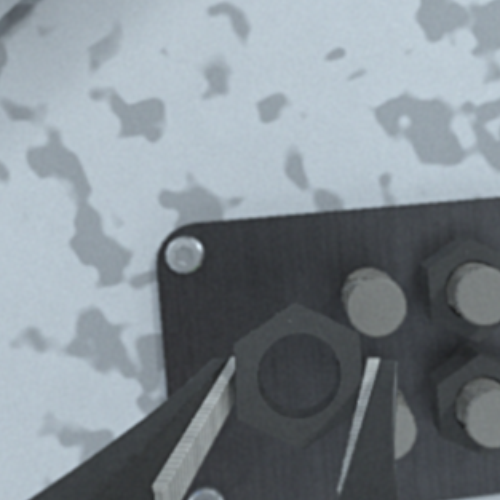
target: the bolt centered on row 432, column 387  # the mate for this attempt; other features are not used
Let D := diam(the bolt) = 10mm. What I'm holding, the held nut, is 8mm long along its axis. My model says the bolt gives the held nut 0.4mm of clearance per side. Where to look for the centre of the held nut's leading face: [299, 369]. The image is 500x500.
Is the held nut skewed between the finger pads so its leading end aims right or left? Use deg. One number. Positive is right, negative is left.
-11
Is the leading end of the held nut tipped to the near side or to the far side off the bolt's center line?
Far side
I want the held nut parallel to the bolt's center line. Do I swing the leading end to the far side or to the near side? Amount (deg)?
Near side, 8°
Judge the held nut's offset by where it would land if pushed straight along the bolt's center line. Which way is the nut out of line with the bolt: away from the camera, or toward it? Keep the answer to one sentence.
It is out of line toward the camera.
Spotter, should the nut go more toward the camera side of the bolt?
No
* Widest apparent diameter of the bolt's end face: 59 px
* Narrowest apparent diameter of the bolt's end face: 56 px
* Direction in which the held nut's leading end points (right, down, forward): [-0.12, 0.14, 0.98]
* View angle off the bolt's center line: 19°
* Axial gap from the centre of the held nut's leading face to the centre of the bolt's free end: 18.2 mm
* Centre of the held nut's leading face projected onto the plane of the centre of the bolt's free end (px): [298, 342]
